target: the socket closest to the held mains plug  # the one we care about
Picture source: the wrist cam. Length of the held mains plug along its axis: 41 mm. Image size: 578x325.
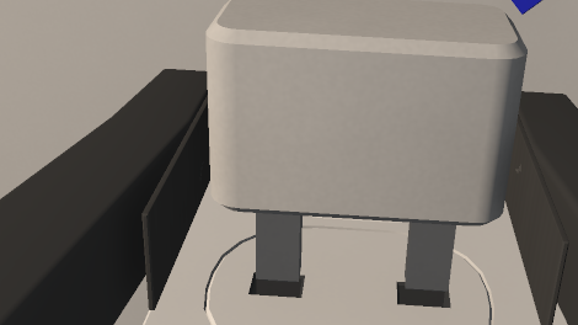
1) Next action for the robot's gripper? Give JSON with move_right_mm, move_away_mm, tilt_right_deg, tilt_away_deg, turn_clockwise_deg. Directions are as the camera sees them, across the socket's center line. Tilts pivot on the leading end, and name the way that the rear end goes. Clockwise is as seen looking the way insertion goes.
{"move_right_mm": -0.2, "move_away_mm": 0.0, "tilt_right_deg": 0, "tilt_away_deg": 0, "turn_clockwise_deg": 0}

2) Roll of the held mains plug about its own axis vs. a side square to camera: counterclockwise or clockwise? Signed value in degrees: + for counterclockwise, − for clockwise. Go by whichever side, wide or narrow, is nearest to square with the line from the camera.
0
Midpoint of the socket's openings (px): (350, 289)
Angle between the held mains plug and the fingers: 90°
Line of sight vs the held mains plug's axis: 54°
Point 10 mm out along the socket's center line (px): (353, 233)
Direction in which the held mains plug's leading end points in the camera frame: [-0.05, 0.91, 0.42]
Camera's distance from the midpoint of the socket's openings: 11.8 cm
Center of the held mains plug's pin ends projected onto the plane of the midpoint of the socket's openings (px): (351, 289)
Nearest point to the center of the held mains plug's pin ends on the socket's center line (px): (350, 279)
